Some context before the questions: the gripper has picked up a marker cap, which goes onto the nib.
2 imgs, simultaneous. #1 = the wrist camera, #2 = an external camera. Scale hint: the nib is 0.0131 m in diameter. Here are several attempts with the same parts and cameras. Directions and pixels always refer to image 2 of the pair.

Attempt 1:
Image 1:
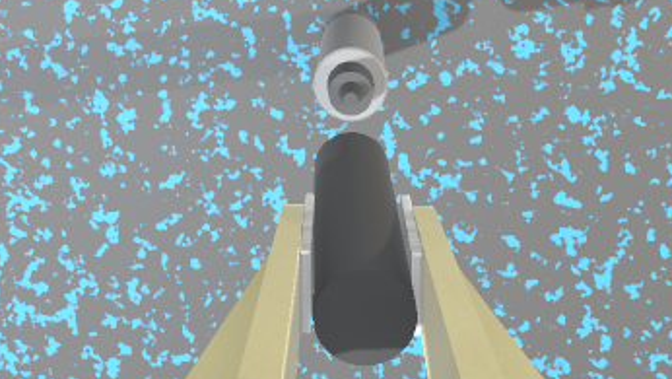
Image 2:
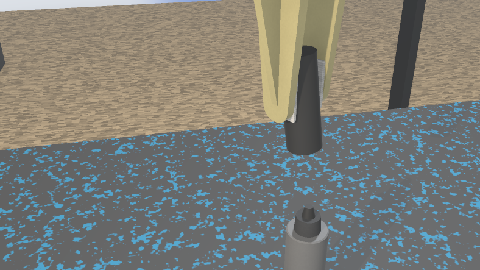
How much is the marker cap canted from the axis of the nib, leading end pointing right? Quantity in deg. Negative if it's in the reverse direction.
7
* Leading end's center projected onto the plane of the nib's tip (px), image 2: (301, 202)
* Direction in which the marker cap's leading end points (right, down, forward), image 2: [0.11, 0.90, 0.42]
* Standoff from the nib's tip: 30.7 mm

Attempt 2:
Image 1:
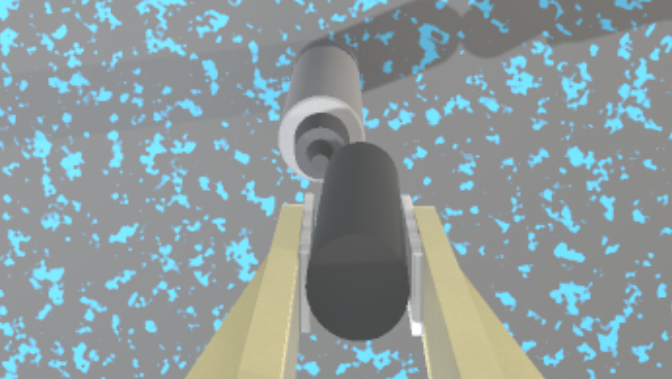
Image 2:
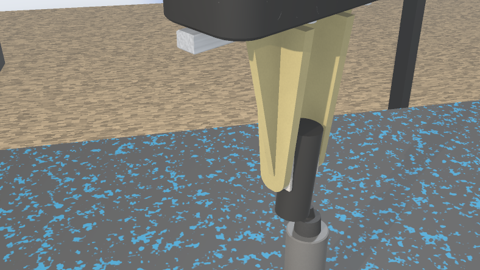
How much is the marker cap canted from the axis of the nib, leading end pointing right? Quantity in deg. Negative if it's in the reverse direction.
-4
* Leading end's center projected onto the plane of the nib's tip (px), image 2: (291, 212)
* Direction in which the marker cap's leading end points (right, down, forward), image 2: [-0.08, 0.88, 0.47]
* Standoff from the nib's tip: 0.7 mm

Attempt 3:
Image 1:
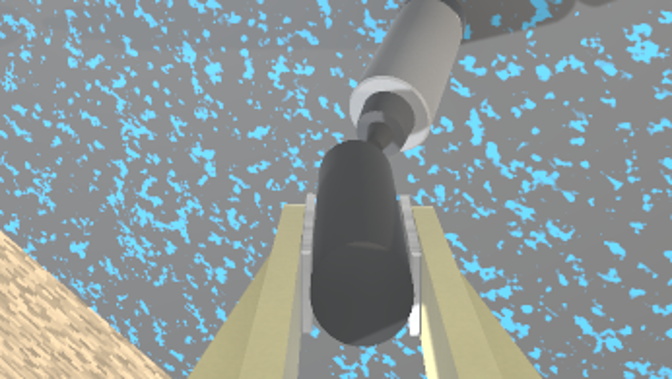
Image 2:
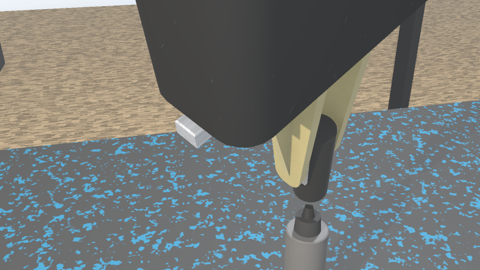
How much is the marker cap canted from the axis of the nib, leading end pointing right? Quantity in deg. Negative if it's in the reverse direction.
-1
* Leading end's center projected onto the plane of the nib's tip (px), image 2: (308, 203)
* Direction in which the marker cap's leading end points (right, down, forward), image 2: [0.03, 0.62, 0.78]
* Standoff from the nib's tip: 9.4 mm

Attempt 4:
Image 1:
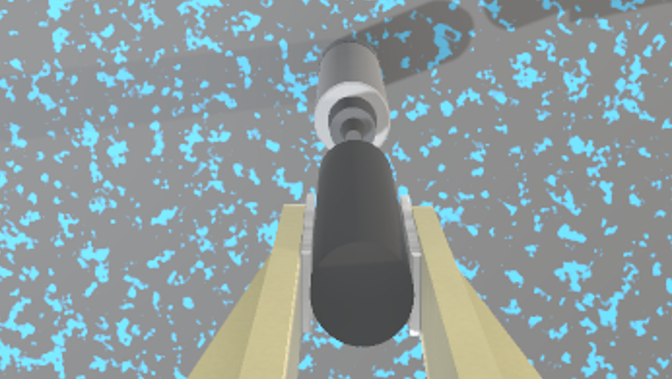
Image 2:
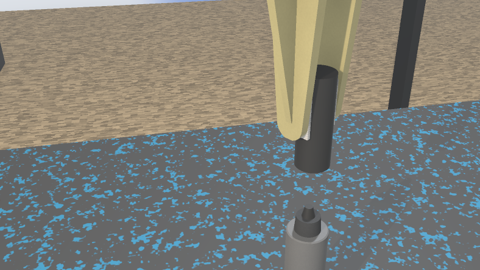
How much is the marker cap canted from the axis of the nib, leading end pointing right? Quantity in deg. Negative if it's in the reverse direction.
0
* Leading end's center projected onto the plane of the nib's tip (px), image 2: (309, 206)
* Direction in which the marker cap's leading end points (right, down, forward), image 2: [-0.01, 0.89, 0.46]
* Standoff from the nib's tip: 23.5 mm
